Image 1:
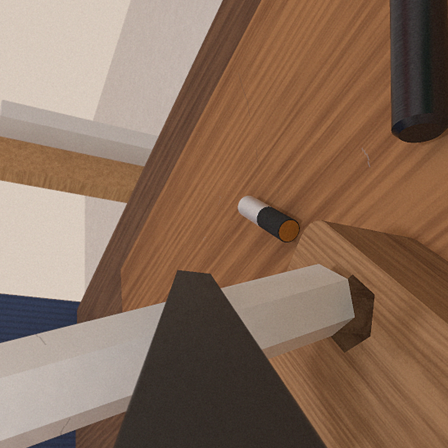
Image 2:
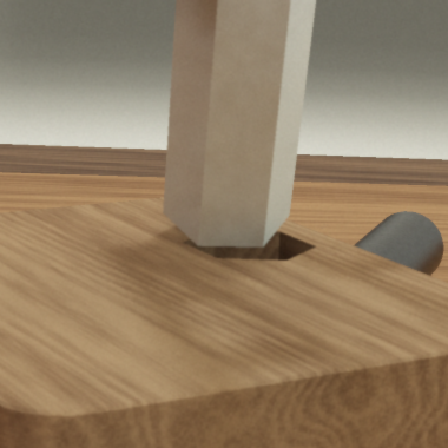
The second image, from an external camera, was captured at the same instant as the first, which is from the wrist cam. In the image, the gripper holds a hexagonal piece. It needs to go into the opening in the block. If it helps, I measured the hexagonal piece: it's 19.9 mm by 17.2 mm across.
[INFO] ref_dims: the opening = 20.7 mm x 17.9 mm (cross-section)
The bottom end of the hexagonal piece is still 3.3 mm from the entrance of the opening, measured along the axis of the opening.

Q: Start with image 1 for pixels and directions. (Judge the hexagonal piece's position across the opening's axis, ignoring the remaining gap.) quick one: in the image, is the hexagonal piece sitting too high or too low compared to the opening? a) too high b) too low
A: a
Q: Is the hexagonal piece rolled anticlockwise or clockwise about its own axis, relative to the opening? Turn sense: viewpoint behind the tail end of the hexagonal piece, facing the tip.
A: anticlockwise
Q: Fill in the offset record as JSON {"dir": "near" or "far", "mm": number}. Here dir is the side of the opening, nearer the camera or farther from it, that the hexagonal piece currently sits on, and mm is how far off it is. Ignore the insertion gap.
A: {"dir": "far", "mm": 6.0}
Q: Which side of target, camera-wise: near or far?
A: Far.
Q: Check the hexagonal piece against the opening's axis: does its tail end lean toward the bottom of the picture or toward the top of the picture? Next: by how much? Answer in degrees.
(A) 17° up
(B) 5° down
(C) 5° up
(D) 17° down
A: D
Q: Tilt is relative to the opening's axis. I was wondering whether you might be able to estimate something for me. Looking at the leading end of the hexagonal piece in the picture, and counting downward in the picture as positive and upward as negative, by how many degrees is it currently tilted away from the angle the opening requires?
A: -17°
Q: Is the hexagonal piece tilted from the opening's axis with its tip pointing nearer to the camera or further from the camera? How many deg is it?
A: further, 13°
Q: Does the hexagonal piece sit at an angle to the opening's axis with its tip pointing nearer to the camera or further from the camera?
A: further
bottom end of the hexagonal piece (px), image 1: [325, 299]
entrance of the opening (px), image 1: [348, 313]
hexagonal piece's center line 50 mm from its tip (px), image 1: [172, 347]
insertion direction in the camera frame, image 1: [0.92, 0.10, 0.37]
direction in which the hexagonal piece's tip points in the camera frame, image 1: [0.82, -0.21, 0.54]
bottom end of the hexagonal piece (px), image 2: [226, 214]
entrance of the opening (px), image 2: [249, 244]
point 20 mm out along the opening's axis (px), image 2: [255, 114]
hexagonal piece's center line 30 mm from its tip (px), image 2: [242, 43]
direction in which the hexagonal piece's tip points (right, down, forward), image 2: [-0.06, 0.78, 0.62]
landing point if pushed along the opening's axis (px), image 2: [225, 234]
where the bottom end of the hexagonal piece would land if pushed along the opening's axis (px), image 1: [335, 301]
